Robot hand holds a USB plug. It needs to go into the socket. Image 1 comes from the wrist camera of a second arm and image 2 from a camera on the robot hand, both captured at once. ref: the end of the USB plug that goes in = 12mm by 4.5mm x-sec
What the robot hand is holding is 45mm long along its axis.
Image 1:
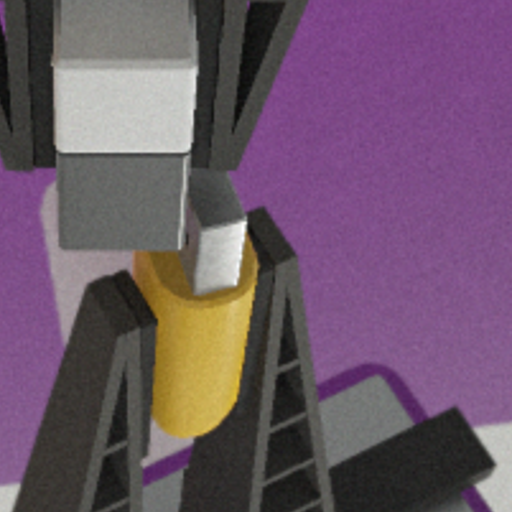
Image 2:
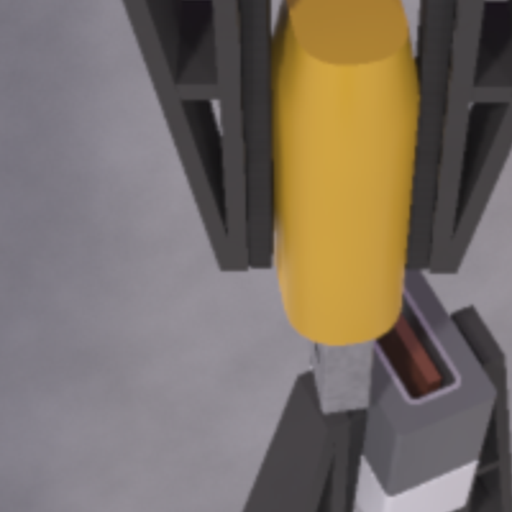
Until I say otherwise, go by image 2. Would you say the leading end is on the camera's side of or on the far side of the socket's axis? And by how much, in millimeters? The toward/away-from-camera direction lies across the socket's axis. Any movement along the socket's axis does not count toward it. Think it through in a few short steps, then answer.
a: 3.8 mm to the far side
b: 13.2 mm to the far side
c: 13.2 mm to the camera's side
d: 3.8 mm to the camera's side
Image 2: leading end at (334, 359), socket at (404, 341)
Image 1: leading end at (202, 171), socket at (120, 167)
Let g be the gap along the axis, d the offset away from image 2's camera, and s the offset to the right in image 2
s ≈ -6.4 mm
In image 2 it looks -2.8 mm out along the axis: 0.53 g + 0.85 d + 0.03 s = -2.8
In image 1 it looks 0.2 mm out along the axis: 0.62 g - 0.64 d + 0.46 s = 0.2
Solving: g = 1.2 mm, d = -3.8 mm
Answer: d

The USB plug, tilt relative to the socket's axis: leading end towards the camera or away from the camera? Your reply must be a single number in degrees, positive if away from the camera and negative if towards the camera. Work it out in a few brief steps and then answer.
If it were straight, the USB plug would be seen about 31° from end-on
It's seen about 35° from end-on
Its back end leans 35 - 31 = 4° away from the camera, so its leading end points towards the camera
Answer: -4

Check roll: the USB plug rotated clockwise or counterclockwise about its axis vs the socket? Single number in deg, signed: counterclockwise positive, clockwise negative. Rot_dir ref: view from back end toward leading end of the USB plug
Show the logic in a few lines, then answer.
Across its leading end, its midline runs from (311, 363) to (357, 356)
Matched to the socket, that would run from (313, 368) to (355, 351)
So it's rolled about 16° clockwise
Answer: -16

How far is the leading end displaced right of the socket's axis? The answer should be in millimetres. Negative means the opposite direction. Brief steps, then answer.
Leading end at (334, 359), socket at (404, 341)
Gap along the axis ≈ 1.2 mm
Pushed straight in, it lands at (334, 366)
Its miss has a component of 66.3 px left
Scale that way ≈ 10.34 px/mm
Offset = 66.3 / 10.34 = 6.4 mm
Answer: -6.4

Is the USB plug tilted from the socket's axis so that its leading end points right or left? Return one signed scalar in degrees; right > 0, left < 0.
3

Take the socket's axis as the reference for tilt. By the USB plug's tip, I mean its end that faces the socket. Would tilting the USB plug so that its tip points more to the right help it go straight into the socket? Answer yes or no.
no

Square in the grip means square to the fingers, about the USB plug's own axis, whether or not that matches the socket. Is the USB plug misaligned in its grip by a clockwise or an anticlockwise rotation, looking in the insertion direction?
Anticlockwise

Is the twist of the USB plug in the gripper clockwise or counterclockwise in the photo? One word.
counterclockwise
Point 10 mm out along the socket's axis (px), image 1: (118, 232)
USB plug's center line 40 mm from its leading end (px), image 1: (183, 371)
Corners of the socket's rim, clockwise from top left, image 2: (352, 301), (397, 284), (458, 382), (412, 402)
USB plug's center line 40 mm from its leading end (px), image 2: (344, 57)
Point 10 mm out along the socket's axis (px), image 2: (414, 284)
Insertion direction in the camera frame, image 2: [-0.03, 0.52, 0.86]
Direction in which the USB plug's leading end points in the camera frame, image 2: [0.00, 0.57, 0.82]
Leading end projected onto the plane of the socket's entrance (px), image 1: (203, 163)
